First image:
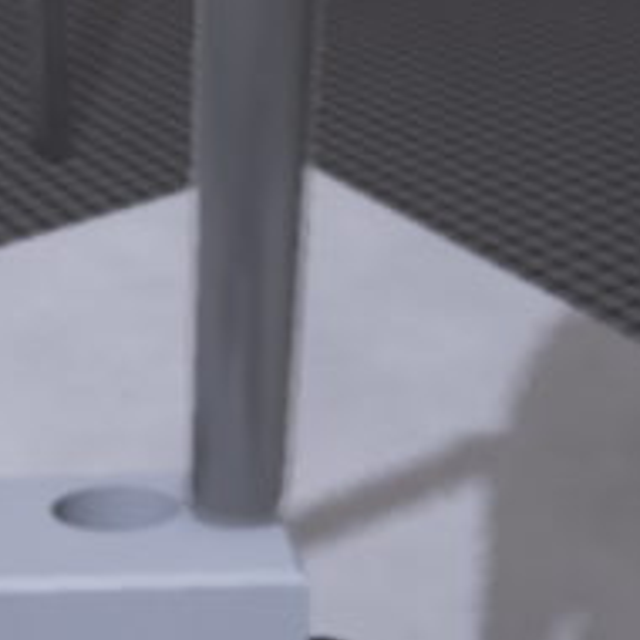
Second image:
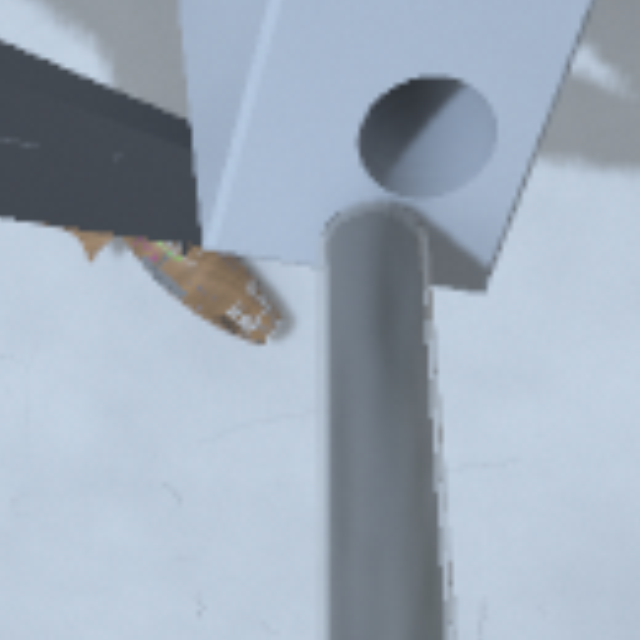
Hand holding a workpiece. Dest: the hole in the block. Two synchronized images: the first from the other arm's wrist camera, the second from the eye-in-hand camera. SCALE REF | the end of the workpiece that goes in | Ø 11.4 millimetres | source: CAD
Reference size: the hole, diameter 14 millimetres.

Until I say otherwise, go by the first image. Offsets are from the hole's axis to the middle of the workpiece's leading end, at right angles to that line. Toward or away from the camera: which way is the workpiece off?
Toward the camera
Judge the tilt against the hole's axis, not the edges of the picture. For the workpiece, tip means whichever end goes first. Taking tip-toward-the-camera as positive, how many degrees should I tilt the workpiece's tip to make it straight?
6 degrees
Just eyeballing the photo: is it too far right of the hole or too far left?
It's too far right.
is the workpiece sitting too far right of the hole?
yes
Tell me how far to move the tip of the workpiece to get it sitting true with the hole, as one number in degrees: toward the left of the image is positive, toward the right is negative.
-2°
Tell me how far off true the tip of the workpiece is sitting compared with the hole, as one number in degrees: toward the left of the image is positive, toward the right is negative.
2°
